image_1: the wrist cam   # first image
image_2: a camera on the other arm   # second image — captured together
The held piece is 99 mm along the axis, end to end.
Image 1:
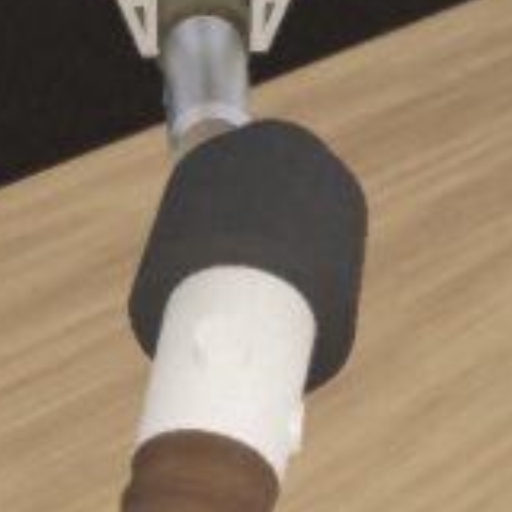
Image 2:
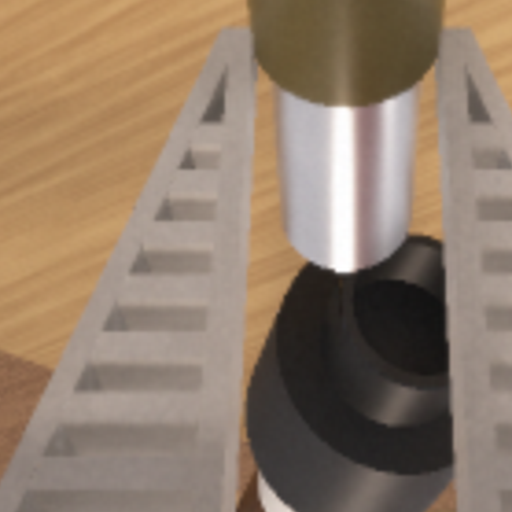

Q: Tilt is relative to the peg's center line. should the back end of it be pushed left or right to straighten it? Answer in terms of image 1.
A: right
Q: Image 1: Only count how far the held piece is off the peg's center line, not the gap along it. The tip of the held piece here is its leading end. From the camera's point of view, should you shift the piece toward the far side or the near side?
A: The far side
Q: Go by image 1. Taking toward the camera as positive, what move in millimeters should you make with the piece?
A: -3.2 mm
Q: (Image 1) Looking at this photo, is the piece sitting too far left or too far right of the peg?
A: It's sitting too far right.
